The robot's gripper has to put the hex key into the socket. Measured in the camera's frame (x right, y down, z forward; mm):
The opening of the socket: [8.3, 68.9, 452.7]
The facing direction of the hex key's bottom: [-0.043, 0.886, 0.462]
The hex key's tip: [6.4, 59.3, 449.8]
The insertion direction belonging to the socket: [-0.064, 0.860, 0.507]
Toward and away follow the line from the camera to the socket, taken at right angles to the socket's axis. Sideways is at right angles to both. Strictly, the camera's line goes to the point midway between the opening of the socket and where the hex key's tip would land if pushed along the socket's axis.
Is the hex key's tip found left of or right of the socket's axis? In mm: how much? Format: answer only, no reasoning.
Left, 3 mm
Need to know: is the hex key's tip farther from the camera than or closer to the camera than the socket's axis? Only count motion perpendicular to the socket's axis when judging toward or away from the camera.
Farther
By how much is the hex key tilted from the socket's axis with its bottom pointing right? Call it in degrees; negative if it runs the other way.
1.4
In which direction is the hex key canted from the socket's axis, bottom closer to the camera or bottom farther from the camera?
Closer
